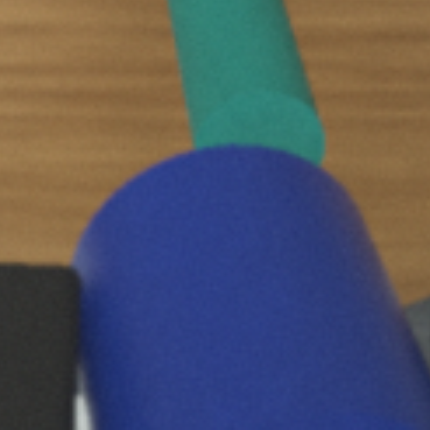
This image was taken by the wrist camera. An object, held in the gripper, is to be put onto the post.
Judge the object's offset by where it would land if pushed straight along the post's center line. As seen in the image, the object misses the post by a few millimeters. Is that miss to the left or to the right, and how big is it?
To the left, 3 mm
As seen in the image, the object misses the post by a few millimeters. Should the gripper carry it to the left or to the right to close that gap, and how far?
To the right, 3 mm
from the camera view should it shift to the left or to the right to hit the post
to the right
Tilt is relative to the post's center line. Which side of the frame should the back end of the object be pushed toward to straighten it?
Left
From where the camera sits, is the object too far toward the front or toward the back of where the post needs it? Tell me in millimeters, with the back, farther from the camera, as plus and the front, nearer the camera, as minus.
-2 mm
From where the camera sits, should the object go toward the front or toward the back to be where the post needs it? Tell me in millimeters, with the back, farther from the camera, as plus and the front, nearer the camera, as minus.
+2 mm
